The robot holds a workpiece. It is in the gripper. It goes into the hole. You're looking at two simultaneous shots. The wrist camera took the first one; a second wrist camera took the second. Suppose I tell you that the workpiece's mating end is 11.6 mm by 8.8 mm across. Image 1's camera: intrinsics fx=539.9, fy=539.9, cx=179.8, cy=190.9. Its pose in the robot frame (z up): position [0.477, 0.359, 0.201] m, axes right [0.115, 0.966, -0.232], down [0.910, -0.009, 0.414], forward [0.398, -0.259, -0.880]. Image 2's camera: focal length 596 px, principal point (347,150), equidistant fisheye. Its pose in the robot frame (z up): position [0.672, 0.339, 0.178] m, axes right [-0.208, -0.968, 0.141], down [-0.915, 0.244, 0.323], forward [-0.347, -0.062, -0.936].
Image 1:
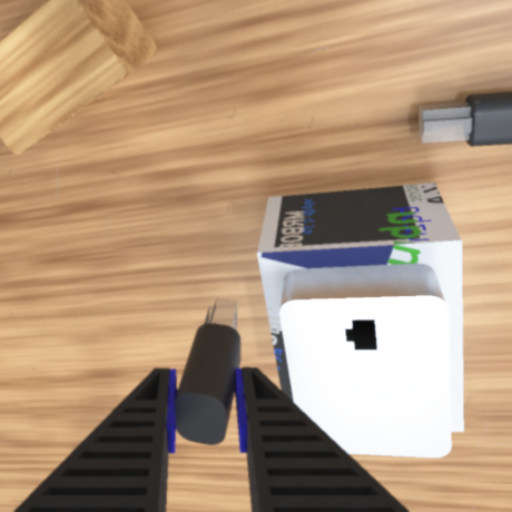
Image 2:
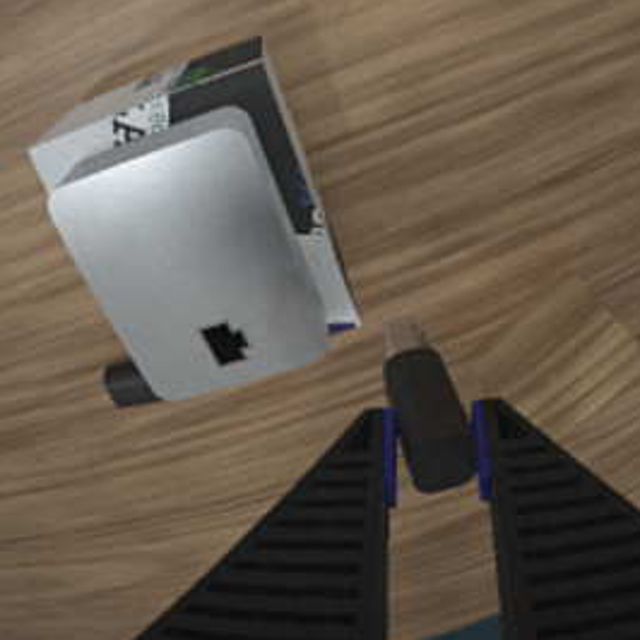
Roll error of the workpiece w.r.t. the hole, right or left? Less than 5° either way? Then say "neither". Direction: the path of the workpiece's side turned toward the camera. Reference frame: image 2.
right
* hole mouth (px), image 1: (364,334)
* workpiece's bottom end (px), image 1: (226,314)
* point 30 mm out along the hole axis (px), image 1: (372,411)
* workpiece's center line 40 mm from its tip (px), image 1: (201,413)
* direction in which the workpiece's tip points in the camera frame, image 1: [0.23, -0.41, 0.88]
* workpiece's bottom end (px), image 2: (398,337)
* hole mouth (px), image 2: (223,344)
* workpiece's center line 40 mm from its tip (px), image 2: (442,458)
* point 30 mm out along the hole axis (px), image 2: (218,433)
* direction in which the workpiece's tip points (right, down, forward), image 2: [-0.14, -0.32, 0.94]
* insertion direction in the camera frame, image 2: [-0.14, -0.32, 0.94]
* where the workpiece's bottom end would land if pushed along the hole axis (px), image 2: (395,328)
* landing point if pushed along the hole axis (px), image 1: (228,307)

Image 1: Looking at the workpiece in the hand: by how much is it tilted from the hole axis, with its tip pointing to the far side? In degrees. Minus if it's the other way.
0

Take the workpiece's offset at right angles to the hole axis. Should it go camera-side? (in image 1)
No.

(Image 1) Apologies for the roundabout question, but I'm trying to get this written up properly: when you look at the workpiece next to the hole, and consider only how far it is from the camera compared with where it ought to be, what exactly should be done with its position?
Move it farther from the camera
